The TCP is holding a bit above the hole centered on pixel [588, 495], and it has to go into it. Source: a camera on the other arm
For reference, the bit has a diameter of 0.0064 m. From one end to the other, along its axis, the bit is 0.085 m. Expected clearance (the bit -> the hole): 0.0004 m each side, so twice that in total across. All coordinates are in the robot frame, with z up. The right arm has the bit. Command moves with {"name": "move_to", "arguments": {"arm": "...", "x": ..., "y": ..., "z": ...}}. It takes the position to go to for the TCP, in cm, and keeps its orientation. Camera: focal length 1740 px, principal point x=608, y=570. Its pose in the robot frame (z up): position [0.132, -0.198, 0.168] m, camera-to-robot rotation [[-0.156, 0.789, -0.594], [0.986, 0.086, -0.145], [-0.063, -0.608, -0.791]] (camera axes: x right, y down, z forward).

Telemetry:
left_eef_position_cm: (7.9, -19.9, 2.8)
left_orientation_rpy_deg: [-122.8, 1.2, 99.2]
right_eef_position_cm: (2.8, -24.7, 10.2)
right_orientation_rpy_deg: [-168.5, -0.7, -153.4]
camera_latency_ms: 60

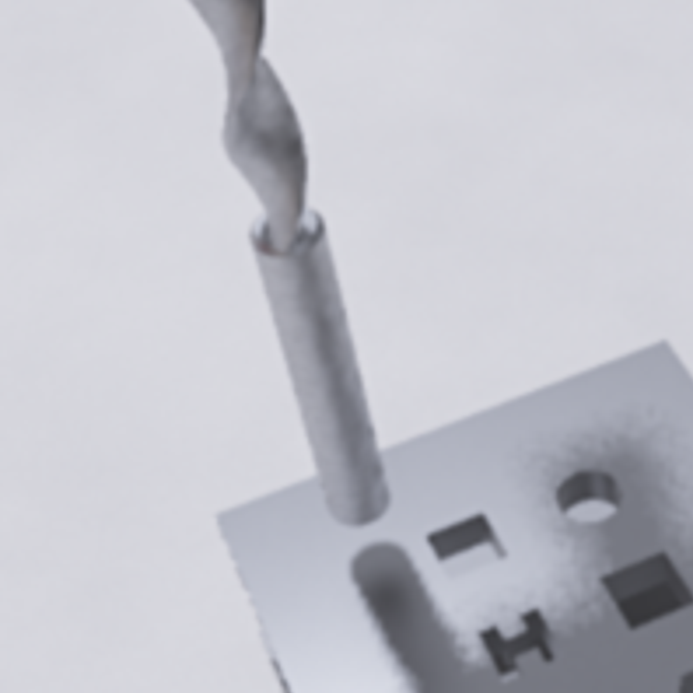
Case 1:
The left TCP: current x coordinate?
7.9

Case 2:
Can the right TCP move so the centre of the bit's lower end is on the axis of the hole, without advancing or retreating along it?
{"name": "move_to", "arguments": {"arm": "right", "x": 1.8, "y": -22.6, "z": 10.2}}

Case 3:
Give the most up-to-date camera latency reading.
60 ms
